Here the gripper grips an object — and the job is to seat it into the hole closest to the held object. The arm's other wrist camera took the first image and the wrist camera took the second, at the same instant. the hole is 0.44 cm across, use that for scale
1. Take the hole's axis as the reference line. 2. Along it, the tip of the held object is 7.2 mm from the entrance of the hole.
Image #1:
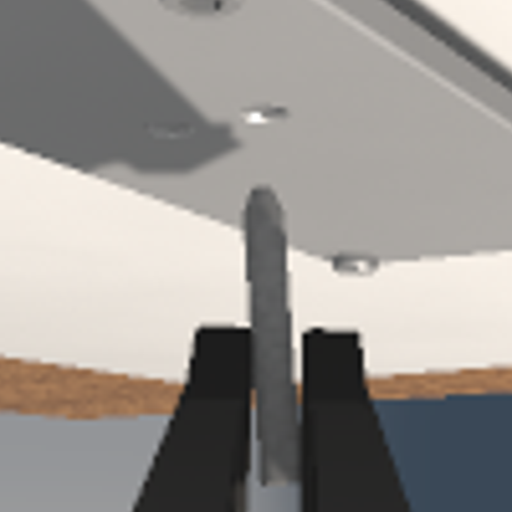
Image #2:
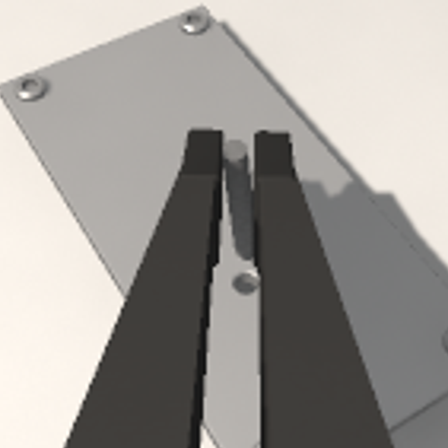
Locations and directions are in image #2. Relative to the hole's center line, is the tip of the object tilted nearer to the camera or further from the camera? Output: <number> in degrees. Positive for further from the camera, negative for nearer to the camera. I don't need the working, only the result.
-0.3
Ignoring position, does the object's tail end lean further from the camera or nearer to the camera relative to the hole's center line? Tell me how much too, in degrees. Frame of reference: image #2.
further, 0.3°
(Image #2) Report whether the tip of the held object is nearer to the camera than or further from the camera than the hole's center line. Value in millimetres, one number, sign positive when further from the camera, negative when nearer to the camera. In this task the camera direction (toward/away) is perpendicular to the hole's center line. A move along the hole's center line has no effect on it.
+1
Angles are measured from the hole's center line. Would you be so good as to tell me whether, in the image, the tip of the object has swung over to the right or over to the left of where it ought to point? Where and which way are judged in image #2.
It has swung 5.3° over to the right.
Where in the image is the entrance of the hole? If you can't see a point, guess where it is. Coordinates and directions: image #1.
[263, 113]
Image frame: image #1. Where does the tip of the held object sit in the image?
[261, 189]
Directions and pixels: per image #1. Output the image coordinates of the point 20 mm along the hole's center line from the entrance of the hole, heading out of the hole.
[257, 317]
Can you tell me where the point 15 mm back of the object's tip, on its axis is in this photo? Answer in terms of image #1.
[271, 341]
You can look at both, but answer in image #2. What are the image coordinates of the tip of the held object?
[247, 256]
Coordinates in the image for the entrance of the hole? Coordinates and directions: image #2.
[246, 282]
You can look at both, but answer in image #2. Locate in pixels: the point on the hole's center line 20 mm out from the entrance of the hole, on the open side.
[249, 218]
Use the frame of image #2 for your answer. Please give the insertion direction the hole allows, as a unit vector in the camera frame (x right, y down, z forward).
[-0.03, 0.61, 0.79]
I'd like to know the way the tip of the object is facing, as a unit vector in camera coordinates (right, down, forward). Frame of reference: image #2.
[0.06, 0.61, 0.79]
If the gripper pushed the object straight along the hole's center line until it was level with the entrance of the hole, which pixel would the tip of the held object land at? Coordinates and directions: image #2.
[246, 277]
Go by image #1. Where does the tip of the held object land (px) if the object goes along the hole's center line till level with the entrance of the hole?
[263, 116]
